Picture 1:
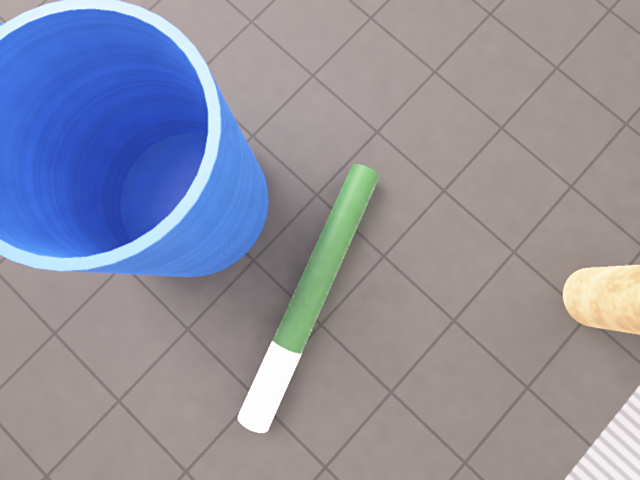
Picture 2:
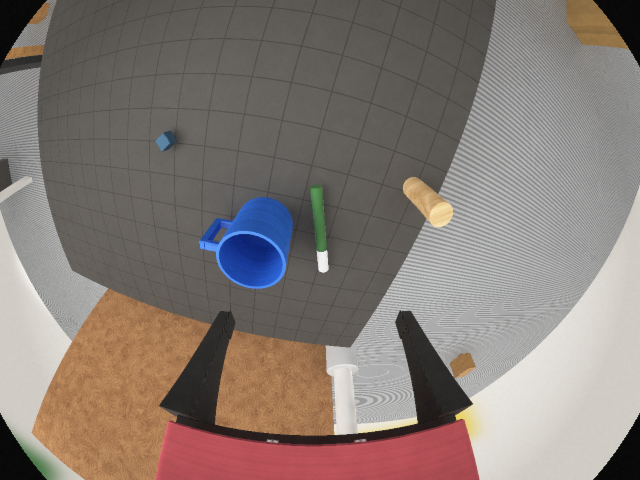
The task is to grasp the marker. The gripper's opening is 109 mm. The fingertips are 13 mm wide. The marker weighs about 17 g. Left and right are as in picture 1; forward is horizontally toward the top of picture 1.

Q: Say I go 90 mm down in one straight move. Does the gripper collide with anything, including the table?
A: No
